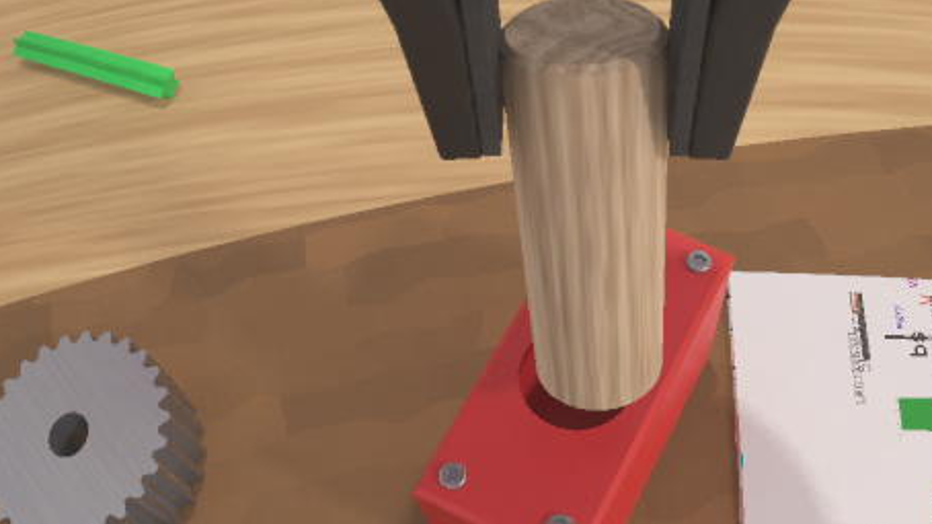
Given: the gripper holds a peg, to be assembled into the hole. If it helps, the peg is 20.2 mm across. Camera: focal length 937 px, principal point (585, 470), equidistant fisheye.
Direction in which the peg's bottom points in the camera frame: [0.04, 0.58, 0.82]
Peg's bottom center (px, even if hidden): (599, 365)
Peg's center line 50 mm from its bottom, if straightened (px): (605, 178)
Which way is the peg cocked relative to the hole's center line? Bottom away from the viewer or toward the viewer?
Toward
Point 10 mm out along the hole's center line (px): (576, 350)
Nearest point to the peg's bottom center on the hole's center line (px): (576, 336)
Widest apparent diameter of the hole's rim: 118 px
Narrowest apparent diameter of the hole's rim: 106 px
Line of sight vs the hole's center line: 25 degrees
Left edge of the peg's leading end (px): (542, 366)
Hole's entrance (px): (577, 375)
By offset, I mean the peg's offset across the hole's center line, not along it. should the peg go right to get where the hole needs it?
no
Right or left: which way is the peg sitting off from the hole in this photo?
right
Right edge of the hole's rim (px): (635, 375)
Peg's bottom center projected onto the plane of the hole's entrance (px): (598, 401)
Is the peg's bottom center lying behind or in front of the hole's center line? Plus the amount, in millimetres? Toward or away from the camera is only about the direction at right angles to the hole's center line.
In front, 5.2 mm
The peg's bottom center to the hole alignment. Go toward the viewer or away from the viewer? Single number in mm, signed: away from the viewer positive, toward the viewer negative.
5.2
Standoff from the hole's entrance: 15.0 mm
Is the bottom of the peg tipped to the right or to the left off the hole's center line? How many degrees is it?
Right, 3 degrees
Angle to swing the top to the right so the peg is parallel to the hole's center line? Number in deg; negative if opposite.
3
